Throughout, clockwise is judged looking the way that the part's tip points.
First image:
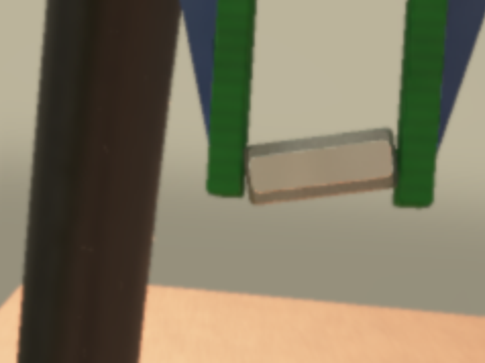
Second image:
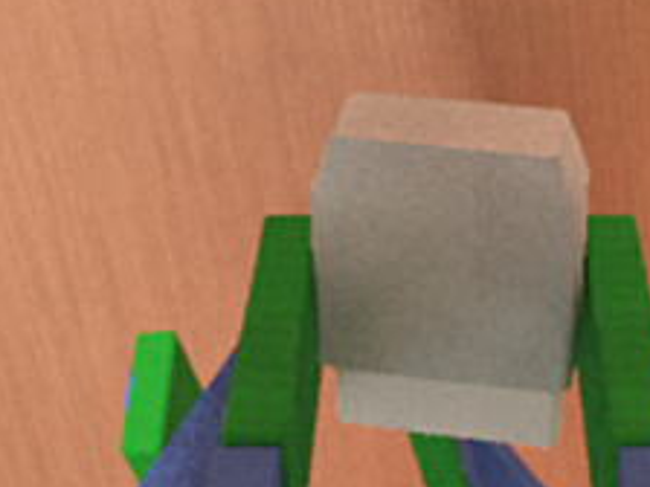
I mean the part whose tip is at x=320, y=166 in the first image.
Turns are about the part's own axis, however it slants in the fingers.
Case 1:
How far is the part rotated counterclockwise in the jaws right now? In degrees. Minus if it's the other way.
-10
